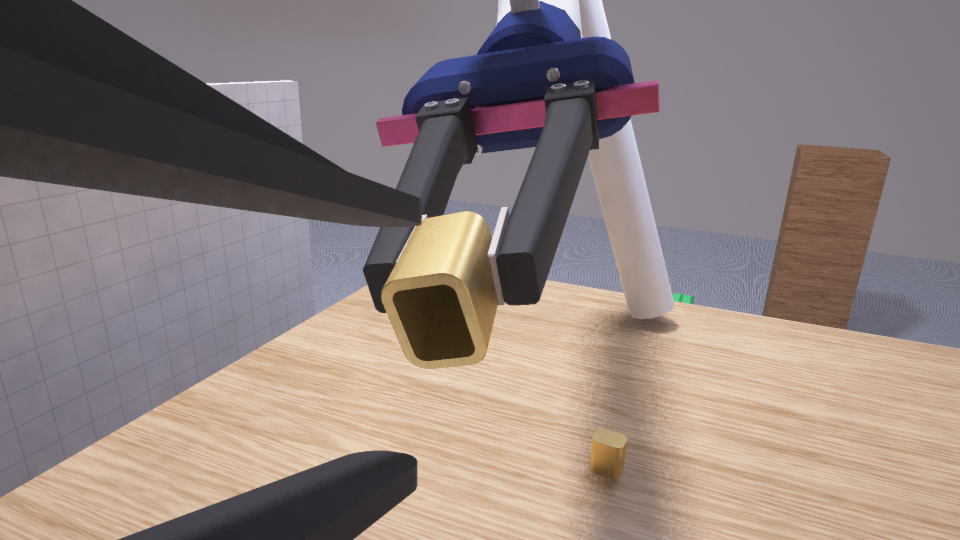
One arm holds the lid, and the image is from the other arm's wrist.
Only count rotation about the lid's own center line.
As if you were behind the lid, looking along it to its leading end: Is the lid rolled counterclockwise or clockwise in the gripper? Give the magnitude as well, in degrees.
5 deg clockwise
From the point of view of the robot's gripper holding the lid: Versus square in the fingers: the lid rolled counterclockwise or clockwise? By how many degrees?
5 deg clockwise
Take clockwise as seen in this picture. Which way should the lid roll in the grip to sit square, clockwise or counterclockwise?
Clockwise
